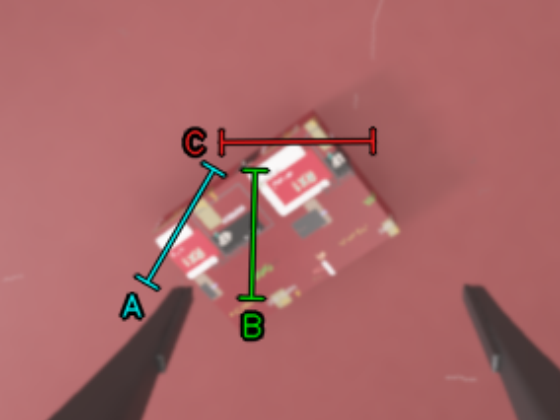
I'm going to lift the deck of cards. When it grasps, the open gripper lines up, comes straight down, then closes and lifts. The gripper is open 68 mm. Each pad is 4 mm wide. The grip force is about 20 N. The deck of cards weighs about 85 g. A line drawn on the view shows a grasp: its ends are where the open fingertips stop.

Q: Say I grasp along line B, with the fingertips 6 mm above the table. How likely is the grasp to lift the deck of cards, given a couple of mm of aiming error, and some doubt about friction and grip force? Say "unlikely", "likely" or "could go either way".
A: unlikely
